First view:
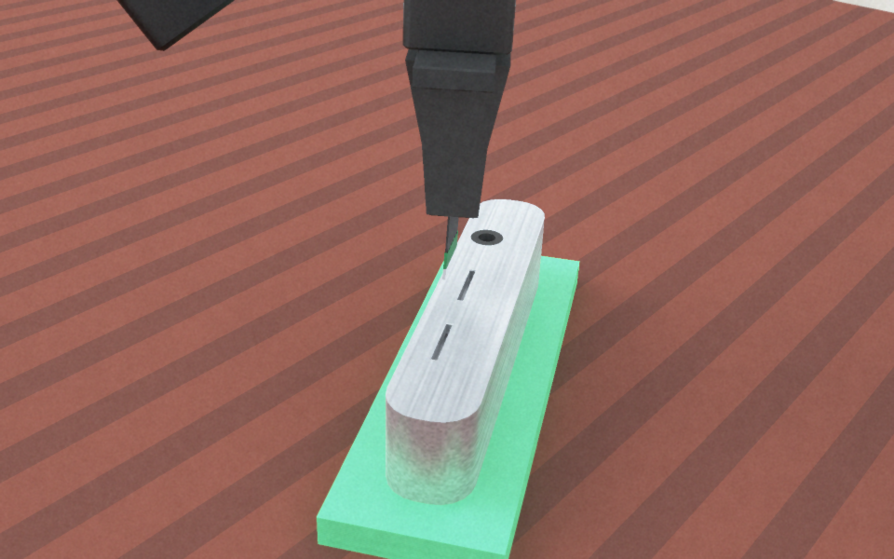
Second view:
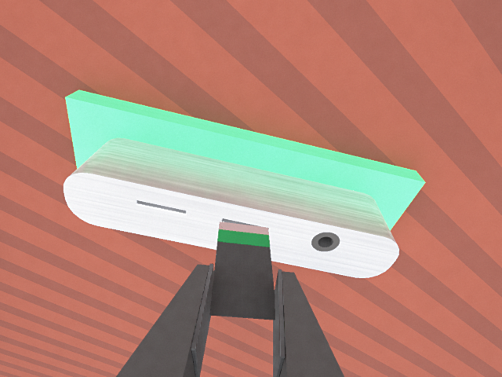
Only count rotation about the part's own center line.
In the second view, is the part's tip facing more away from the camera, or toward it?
away
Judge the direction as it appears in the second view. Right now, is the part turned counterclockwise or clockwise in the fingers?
clockwise
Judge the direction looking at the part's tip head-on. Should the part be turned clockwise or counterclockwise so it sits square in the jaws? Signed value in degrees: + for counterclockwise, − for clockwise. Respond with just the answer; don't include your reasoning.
-8
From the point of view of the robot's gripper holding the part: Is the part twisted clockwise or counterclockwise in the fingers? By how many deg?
clockwise, 8°
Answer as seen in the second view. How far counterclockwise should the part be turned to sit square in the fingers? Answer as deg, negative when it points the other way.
8
